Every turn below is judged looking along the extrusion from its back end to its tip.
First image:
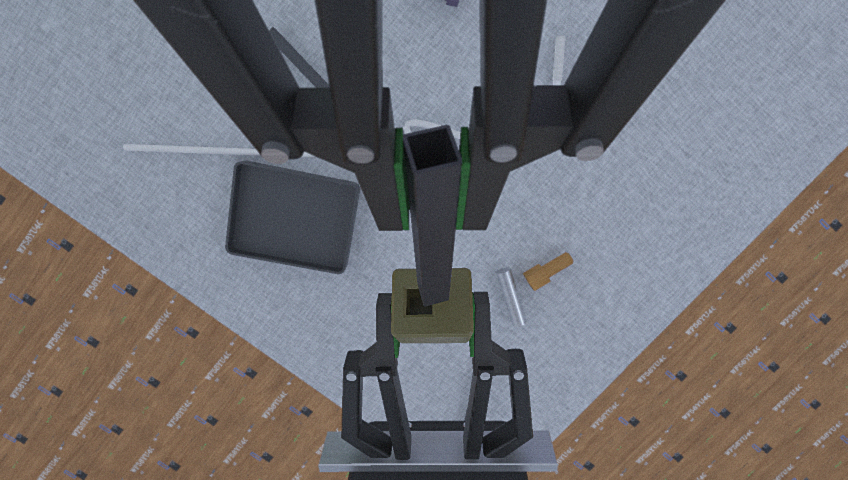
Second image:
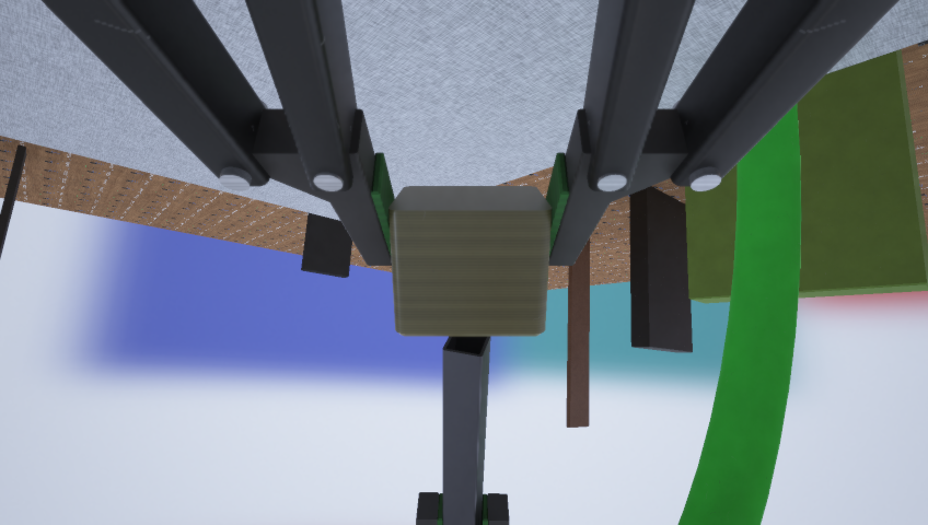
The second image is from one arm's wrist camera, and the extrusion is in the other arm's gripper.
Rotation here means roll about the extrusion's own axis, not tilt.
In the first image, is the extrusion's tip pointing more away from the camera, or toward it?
away
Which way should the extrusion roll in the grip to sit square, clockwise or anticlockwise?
clockwise
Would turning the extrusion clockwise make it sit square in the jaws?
yes
